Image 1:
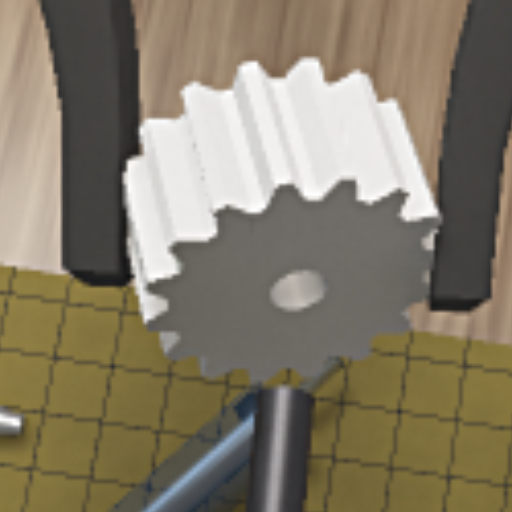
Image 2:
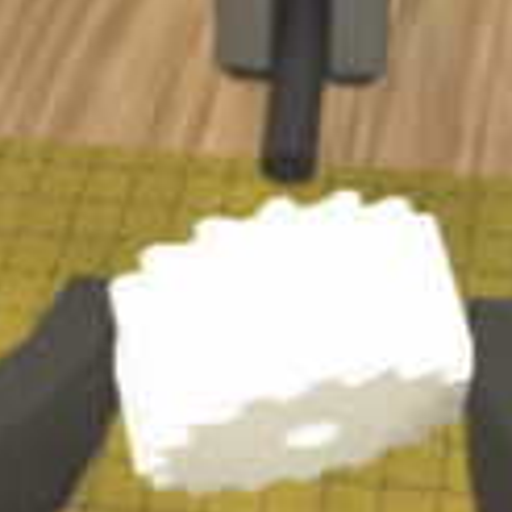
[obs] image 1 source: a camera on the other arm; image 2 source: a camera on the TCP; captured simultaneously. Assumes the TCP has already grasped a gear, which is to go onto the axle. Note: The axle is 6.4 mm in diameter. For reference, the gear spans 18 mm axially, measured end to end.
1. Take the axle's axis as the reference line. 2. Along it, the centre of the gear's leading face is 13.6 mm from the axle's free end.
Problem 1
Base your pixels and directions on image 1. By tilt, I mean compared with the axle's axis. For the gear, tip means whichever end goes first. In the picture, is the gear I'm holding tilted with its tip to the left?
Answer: No
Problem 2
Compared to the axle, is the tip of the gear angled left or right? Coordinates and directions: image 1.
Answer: Right.
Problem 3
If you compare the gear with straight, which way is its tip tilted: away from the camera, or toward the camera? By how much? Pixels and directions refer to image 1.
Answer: Toward the camera, 13.5 degrees
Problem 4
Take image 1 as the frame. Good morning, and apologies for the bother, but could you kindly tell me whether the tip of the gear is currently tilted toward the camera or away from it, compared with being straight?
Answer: Toward
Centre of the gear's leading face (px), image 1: (299, 290)
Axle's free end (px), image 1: (285, 397)
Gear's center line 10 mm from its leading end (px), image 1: (280, 223)
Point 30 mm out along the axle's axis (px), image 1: (308, 156)
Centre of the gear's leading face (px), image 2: (274, 277)
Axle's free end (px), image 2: (287, 168)
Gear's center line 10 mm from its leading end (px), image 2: (296, 364)
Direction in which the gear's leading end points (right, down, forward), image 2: [-0.26, -0.90, 0.35]
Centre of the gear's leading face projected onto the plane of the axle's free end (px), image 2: (285, 175)
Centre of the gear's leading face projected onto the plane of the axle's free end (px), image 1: (288, 402)
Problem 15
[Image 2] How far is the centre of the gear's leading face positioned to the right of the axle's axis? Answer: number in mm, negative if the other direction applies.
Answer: -0.1
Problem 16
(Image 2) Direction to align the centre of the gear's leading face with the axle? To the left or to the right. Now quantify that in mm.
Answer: 0.1 mm right
